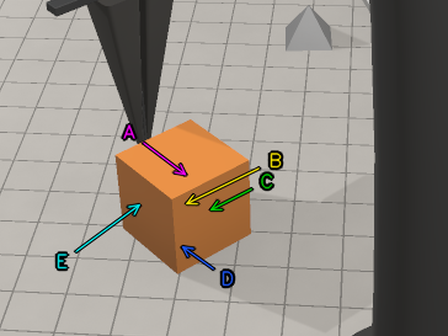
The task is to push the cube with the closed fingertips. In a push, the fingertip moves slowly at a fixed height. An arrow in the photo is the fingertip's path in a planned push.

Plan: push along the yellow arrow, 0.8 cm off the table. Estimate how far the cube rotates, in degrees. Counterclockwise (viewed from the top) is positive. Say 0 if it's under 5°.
17
